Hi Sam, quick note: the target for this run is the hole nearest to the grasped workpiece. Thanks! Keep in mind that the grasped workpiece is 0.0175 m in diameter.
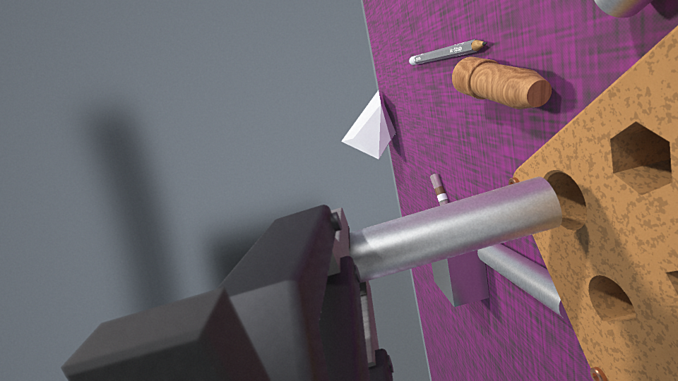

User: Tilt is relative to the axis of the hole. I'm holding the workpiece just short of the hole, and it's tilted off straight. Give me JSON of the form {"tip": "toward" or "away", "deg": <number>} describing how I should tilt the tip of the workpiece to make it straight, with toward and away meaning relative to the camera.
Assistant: {"tip": "away", "deg": 11}
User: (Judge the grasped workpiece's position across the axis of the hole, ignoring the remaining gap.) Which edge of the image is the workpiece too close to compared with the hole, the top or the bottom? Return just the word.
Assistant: top
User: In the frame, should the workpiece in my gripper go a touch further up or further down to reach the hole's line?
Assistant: down
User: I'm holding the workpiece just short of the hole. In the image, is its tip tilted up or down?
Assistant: Up
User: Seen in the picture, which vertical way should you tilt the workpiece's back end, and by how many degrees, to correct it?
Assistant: Up, 2°
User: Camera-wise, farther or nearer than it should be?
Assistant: Nearer
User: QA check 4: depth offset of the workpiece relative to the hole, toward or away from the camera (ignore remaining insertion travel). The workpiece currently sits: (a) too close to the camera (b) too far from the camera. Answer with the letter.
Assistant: a
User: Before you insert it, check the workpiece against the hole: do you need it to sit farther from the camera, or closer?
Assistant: Farther
